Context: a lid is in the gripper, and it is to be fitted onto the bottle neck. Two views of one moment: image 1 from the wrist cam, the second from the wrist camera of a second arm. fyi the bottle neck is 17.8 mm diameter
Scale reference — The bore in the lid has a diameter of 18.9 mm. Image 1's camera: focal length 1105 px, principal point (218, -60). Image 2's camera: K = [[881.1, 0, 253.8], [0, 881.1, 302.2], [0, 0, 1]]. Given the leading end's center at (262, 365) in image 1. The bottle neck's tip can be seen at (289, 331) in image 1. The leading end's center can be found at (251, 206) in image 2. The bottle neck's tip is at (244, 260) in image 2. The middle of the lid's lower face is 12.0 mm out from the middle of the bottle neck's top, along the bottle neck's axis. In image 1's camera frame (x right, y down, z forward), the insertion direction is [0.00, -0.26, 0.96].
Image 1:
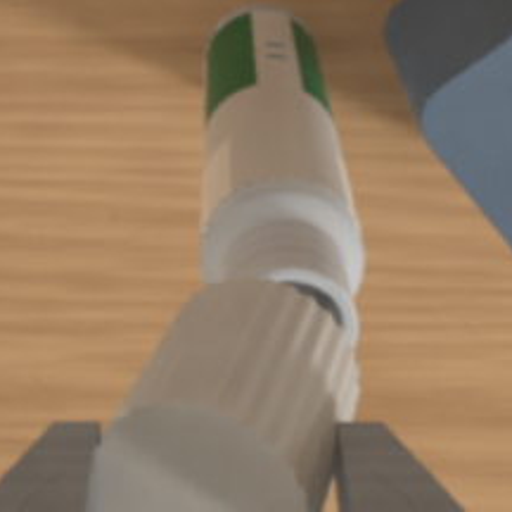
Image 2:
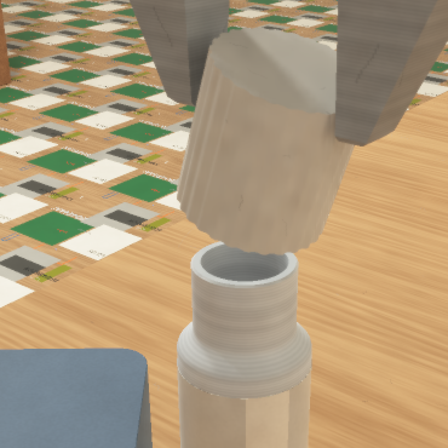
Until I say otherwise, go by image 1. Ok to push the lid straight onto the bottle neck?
Not yet. Swing the lid's back end 18 deg right and 3 deg away from the camera, pivoting on its leading end. Move the lid 4 mm right and 4 mm away from the camera. Then push it straight on.
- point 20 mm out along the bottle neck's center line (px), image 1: (300, 439)
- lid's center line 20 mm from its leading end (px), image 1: (209, 481)
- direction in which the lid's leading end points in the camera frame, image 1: [0.31, -0.23, 0.92]
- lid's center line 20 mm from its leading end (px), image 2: (285, 90)
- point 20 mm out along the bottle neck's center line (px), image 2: (245, 144)
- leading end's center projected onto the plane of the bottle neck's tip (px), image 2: (250, 275)
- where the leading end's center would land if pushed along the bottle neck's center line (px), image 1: (258, 306)

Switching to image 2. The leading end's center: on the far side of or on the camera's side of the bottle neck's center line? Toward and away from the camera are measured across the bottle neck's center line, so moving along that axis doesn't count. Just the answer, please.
camera's side

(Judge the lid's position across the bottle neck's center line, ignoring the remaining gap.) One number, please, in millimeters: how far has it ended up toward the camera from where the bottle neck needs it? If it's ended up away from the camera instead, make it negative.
+5 mm
